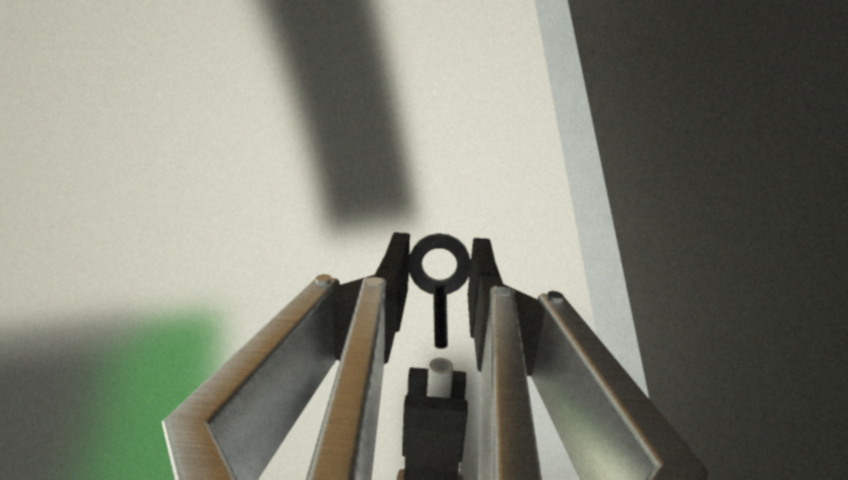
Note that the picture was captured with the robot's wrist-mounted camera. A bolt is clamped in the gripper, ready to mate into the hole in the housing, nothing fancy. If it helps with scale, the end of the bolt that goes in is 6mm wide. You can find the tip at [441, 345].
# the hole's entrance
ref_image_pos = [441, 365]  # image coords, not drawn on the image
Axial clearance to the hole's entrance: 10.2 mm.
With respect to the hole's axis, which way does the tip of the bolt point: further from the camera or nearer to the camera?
Nearer
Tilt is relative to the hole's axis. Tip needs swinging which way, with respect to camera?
Away from the camera.
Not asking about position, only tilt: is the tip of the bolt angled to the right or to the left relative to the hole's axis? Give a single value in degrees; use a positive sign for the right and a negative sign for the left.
5
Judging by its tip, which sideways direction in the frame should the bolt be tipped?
Left
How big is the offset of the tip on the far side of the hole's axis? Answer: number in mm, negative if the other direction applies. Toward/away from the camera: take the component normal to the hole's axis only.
-0.1
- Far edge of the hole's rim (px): [441, 360]
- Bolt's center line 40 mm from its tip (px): [439, 253]
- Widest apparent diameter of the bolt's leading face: 14 px
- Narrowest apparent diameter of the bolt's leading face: 7 px
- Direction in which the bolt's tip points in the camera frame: [0.03, 0.98, 0.21]
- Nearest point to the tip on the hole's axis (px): [442, 345]
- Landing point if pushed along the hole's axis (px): [439, 365]
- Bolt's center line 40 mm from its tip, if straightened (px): [447, 259]
